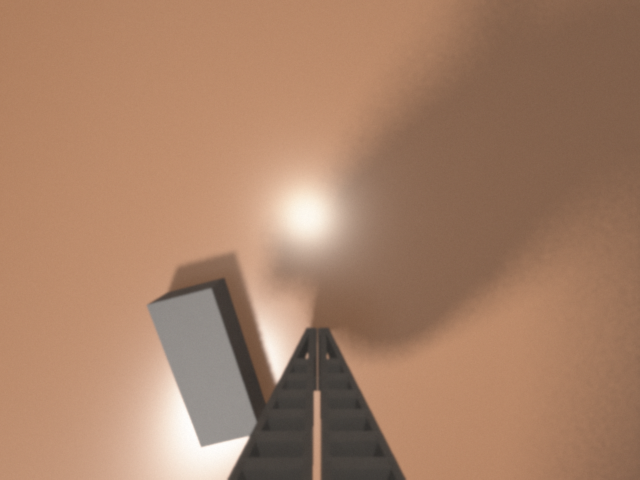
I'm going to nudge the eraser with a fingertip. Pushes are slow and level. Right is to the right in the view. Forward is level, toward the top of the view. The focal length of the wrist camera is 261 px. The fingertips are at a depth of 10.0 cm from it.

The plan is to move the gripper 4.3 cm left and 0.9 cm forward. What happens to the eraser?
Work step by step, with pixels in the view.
The push goes from (317, 334) to (203, 311).
In the view, it goes mostly left.
The center of mass is at (212, 361).
The push's line passes above the center of mass.
Pushing left, above the center of mass, turns it counterclockwise.
Answer: It slides, and turns counterclockwise by about 30° (seen from above).

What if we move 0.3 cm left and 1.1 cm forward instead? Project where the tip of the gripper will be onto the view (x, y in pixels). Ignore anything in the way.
(308, 308)

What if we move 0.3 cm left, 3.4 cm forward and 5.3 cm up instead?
(295, 304)

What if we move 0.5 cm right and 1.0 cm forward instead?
(329, 310)
